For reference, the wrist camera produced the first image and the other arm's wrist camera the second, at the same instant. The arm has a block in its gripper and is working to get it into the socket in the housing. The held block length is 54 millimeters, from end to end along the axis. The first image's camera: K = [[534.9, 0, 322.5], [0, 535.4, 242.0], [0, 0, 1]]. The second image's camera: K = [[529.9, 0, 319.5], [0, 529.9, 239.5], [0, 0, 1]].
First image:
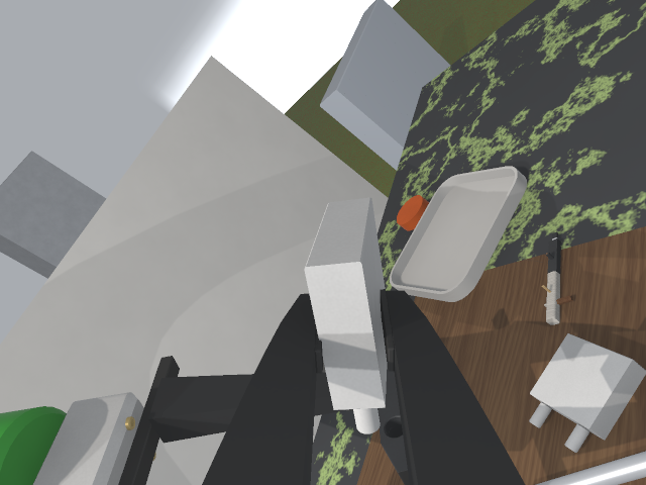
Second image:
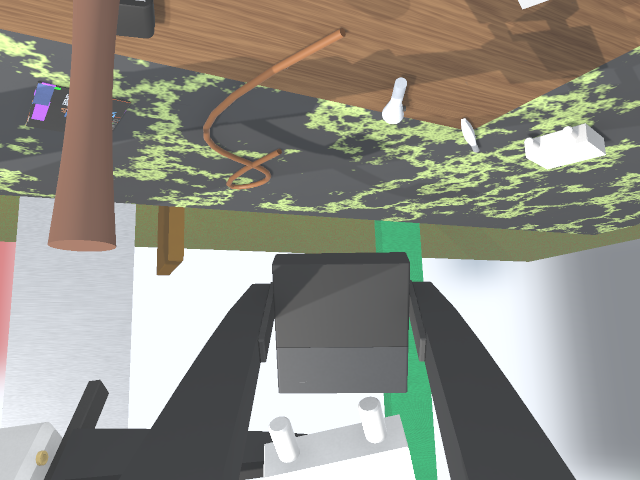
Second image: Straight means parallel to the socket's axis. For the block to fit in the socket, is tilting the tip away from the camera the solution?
Yes
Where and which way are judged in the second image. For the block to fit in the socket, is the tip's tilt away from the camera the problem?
No
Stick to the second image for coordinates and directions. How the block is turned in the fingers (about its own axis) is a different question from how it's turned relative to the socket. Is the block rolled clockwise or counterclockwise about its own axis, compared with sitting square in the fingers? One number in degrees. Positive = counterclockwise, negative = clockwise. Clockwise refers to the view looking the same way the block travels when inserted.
-6
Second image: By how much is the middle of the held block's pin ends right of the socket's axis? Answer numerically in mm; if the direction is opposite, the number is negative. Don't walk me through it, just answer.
-5.6
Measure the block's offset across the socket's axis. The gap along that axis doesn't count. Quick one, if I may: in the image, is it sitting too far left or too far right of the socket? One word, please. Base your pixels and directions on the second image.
left
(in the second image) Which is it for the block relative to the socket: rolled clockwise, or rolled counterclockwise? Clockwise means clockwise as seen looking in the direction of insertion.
clockwise
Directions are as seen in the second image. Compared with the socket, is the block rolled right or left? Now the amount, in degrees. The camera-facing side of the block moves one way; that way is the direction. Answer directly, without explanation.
right, 5°
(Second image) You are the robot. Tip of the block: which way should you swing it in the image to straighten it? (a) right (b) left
a
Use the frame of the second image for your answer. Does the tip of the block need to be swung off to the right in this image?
Yes.
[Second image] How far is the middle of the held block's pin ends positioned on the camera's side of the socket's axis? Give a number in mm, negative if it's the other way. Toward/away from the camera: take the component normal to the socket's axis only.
4.3
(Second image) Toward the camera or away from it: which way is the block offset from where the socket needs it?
Toward
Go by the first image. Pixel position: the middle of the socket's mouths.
[390, 390]
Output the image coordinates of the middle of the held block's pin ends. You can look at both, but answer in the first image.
[371, 394]
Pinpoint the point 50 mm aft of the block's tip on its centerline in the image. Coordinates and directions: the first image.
[344, 241]
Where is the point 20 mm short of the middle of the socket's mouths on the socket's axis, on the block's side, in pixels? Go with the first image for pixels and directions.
[368, 347]
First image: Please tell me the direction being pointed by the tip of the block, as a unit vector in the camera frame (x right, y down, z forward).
[0.17, 0.91, 0.39]
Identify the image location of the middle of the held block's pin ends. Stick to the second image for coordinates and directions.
[323, 413]
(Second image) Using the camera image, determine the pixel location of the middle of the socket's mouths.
[342, 383]
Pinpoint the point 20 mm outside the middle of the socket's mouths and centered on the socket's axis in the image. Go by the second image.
[343, 443]
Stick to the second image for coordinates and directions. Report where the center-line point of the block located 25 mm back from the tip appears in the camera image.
[341, 471]
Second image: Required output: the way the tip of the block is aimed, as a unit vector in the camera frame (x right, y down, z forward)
[-0.22, -0.86, -0.46]
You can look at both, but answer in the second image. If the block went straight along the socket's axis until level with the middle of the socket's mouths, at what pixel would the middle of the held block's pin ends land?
[323, 392]
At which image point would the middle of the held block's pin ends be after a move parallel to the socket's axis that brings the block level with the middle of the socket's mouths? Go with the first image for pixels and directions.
[378, 408]
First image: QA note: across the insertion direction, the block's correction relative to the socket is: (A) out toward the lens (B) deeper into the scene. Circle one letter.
B
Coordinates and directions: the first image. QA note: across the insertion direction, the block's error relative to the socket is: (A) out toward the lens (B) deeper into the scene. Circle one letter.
A
